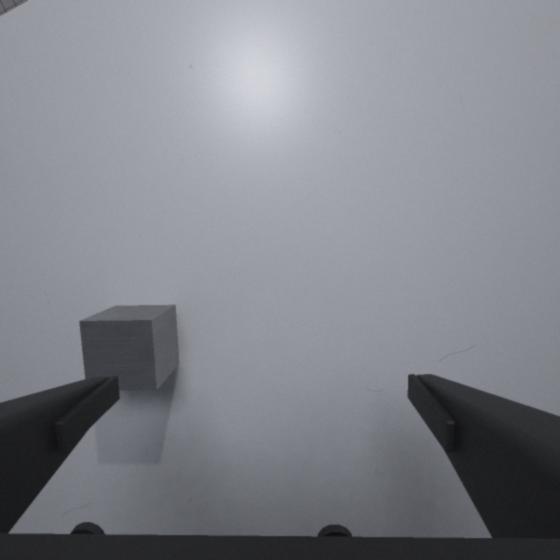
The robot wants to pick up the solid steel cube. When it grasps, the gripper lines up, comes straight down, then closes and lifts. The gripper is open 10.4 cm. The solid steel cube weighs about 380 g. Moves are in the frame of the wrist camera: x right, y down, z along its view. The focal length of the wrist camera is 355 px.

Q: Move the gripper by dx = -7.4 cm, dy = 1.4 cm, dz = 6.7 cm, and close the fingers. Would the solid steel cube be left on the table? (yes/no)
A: no

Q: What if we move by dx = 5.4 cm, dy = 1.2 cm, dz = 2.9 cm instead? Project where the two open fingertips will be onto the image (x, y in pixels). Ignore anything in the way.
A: (269, 395) and (507, 394)

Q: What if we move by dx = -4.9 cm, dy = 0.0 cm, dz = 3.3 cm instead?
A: (45, 365) and (271, 363)

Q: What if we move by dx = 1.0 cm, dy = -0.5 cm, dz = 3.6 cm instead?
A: (177, 353) and (401, 351)

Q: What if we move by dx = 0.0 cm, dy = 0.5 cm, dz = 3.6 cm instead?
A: (154, 373) and (378, 372)
